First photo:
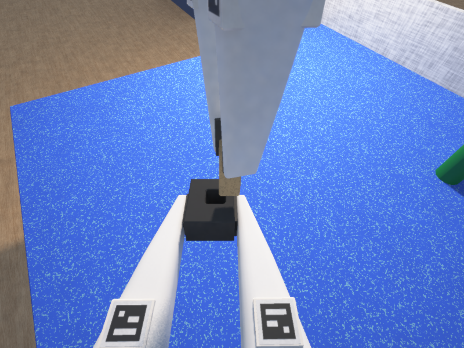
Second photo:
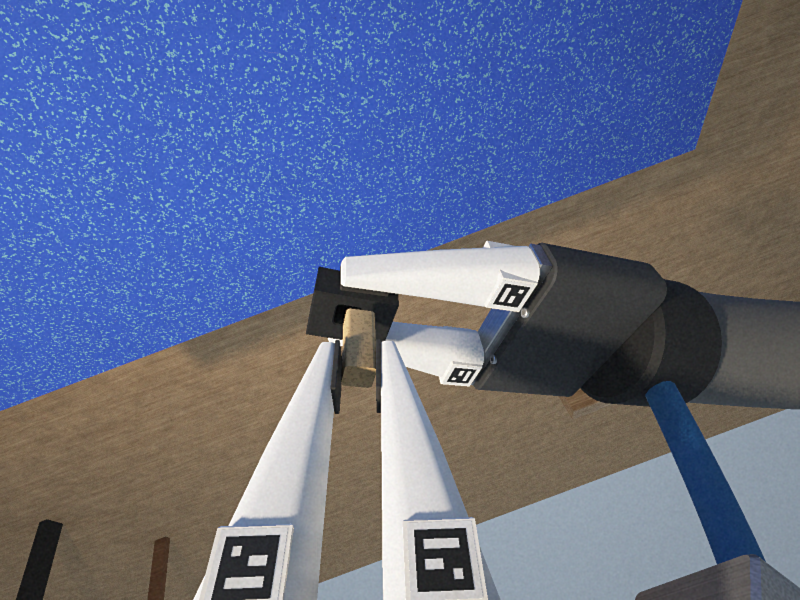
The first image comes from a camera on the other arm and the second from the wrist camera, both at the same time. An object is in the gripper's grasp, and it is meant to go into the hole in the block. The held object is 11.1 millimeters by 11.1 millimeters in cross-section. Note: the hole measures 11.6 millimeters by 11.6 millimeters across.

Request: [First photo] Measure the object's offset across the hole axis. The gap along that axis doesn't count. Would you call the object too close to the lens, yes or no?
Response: Yes
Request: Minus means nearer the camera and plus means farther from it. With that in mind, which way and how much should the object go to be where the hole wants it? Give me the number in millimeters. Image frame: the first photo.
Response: +3.2 mm
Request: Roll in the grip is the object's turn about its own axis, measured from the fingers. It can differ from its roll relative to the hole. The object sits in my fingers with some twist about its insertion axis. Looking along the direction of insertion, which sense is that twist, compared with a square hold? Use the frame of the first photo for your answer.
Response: Clockwise
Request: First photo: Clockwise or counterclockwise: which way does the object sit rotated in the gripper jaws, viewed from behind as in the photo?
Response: Clockwise
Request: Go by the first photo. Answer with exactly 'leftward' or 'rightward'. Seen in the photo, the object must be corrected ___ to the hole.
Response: leftward
